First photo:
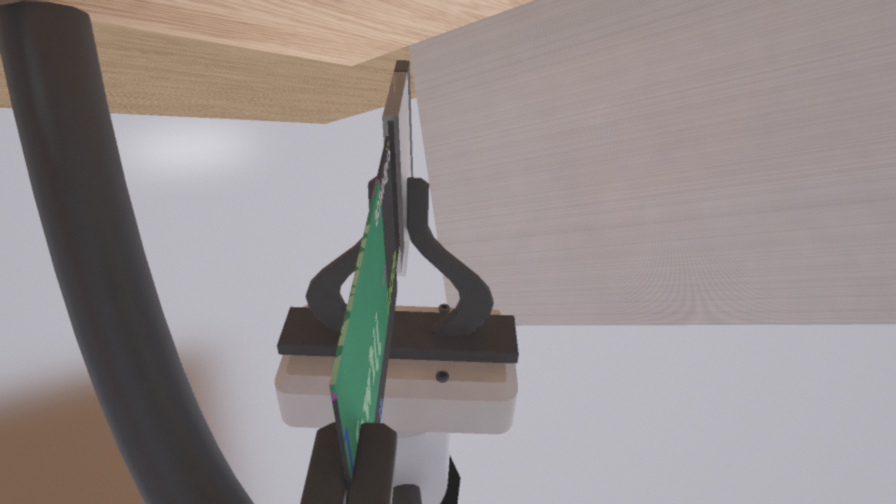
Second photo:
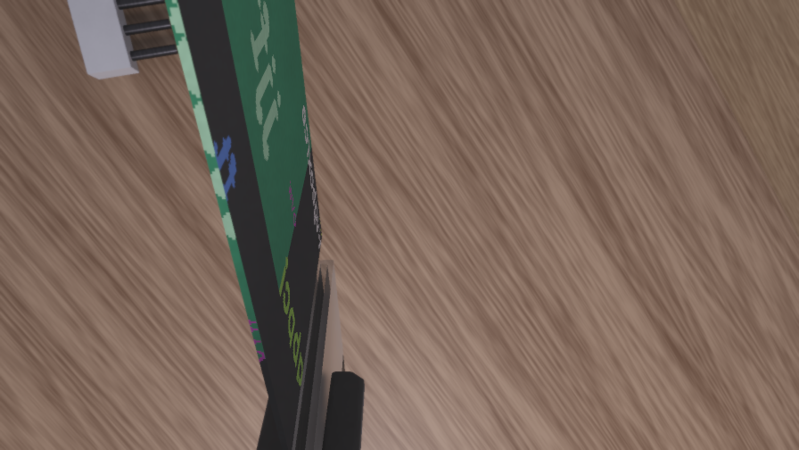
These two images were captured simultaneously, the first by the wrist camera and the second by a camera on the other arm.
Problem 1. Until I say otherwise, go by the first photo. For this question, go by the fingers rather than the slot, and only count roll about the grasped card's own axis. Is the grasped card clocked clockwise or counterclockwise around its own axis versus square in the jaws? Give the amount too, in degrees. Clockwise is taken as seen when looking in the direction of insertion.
0 degrees
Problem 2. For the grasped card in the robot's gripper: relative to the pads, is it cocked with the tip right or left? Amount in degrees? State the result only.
0 degrees
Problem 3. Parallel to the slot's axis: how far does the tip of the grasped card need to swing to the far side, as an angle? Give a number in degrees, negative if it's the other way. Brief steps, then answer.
Tip at [392, 219]
50 mm back along its center line: [372, 340]
If it were straight, that would be at [372, 340]
The difference has a component of 0.0 px to the near side
At about 3.1 px/mm, that's 0.0 / 3.1 = 0.0 mm
Its tail end leans asin(0.0 / 50) = 0° that way
=> 0
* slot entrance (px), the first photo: [395, 203]
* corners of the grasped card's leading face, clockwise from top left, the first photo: [386, 140], [389, 140], [397, 285], [394, 285]
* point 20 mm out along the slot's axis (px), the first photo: [388, 241]
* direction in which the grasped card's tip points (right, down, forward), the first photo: [0.01, -0.60, 0.80]
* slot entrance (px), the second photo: [312, 353]
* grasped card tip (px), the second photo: [307, 324]
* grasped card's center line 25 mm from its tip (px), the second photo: [290, 220]
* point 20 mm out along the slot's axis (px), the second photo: [300, 282]
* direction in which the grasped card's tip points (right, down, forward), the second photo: [0.00, 0.79, 0.61]
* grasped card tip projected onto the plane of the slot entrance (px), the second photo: [312, 353]
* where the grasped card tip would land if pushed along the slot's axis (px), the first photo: [395, 203]
